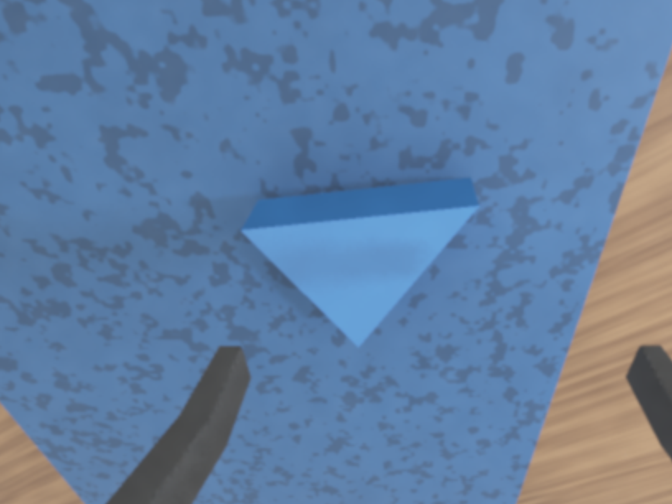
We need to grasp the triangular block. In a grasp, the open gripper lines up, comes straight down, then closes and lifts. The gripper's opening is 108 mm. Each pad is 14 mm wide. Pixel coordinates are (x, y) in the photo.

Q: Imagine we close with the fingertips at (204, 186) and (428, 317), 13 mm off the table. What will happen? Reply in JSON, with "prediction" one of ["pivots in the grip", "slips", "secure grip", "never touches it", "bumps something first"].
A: {"prediction": "secure grip"}
